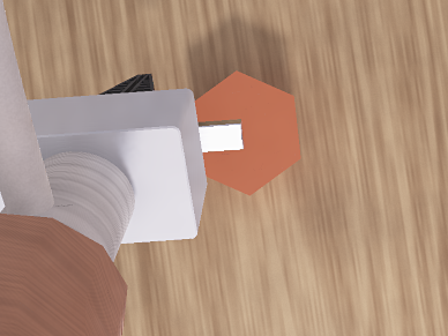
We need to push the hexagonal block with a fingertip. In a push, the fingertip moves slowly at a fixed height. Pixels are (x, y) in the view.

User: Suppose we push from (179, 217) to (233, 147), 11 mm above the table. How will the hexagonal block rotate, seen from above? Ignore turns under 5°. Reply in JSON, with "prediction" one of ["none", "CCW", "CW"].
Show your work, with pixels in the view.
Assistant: In the view, it goes mostly up.
The center of mass is at (245, 133).
The push's line passes through the center of mass.
Pushing up, through the center of mass, slides it with almost no turn.
Answer: {"prediction": "none"}
